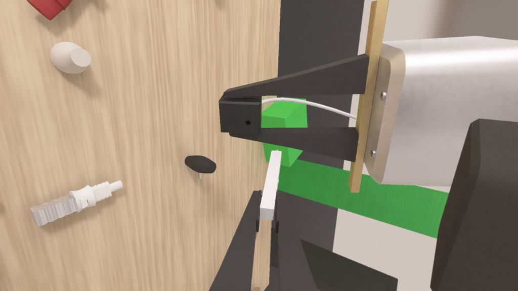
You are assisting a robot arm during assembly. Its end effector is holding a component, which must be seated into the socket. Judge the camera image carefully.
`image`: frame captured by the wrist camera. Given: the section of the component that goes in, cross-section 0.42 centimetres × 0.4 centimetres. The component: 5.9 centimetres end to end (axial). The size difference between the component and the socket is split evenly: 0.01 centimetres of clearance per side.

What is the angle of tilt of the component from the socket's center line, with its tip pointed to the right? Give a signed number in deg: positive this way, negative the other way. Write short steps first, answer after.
Tip at [276, 151]
50 mm back along its center line: [268, 201]
If it were straight, that would be at [276, 201]
The difference has a component of 8.2 px to the left
At about 1.99 px/mm, that's 8.2 / 1.99 = 4.1 mm
Its back end leans asin(4.1 / 50) = 5° that way, so its tip points to the right
Answer: +5

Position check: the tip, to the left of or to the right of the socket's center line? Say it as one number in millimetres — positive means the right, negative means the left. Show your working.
Tip at [276, 151], socket at [248, 122]
Gap along the axis ≈ 0.9 mm
Pushed straight in, it lands at [276, 151]
Its miss has a component of 31.9 px to the right
Scale that way ≈ 1.49 px/mm
Offset = 31.9 / 1.49 = 21.4 mm
Answer: +21.4

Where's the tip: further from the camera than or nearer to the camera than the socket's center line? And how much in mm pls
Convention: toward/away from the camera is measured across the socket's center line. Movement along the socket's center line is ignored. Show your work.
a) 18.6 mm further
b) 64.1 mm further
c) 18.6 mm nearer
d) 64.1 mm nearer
Tip at [276, 151], socket at [248, 122]
Gap along the axis ≈ 0.9 mm
Pushed straight in, it lands at [276, 151]
Its miss has a component of 24.7 px further from the camera
Scale that way ≈ 1.33 px/mm
Offset = 24.7 / 1.33 = 18.6 mm
Answer: a

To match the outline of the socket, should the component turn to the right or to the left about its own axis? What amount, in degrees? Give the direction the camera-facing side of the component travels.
Can't tell exactly from this view: probably between 32 degrees left and 7 degrees right. I'd look again from closer, or from another side.

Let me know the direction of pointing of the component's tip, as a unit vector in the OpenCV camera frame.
[0.14, -0.47, 0.87]
